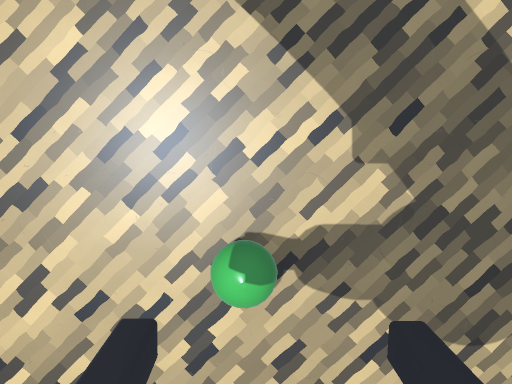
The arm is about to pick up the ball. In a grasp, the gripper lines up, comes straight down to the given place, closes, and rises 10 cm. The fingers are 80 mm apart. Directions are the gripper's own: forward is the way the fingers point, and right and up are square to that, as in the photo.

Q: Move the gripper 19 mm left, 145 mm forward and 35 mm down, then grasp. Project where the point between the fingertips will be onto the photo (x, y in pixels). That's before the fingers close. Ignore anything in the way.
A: (233, 288)

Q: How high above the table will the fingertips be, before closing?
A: 28 mm

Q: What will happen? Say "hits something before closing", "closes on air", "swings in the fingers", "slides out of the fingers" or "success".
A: success

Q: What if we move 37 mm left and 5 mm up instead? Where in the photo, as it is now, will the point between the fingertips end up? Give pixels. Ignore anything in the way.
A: (167, 327)

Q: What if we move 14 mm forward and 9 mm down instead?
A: (270, 344)
